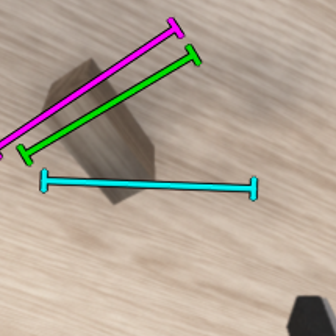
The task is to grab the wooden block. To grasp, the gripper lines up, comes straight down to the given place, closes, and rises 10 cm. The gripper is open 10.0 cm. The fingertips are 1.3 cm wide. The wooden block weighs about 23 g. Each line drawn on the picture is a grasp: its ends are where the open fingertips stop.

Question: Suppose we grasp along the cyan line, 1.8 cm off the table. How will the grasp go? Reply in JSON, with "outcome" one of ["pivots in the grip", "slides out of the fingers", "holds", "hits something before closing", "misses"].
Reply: {"outcome": "slides out of the fingers"}
